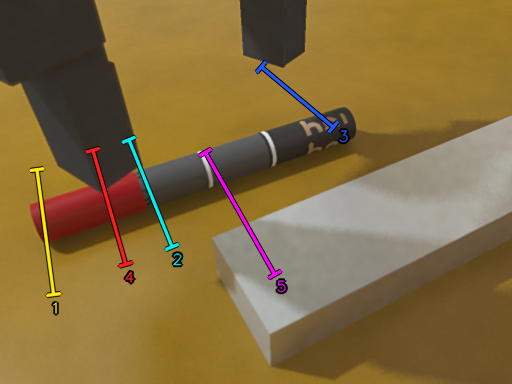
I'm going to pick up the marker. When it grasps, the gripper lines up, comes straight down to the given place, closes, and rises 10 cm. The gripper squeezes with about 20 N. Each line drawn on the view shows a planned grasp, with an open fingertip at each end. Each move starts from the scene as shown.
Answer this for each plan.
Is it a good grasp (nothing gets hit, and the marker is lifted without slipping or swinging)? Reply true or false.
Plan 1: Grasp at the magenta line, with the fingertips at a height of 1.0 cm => false
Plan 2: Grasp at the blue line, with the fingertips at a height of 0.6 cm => false
